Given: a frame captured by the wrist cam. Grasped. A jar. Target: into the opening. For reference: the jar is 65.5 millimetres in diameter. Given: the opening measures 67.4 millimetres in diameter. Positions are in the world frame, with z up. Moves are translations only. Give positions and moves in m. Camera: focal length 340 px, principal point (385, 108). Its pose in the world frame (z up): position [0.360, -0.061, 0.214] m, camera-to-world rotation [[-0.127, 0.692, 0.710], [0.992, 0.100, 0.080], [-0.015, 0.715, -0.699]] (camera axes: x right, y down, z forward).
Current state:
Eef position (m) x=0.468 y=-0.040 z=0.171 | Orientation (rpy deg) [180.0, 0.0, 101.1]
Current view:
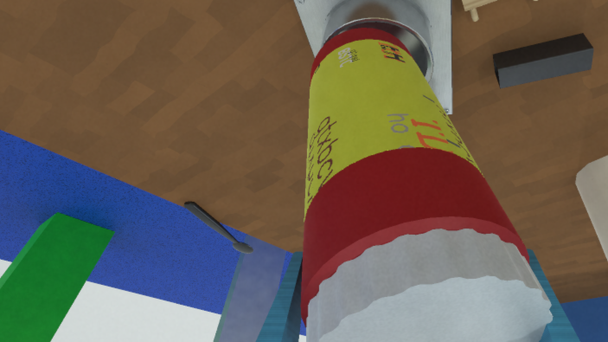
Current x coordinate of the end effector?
0.468 m

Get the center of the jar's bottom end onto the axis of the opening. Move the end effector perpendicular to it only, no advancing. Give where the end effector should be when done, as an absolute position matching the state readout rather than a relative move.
x=0.468 y=-0.032 z=0.171
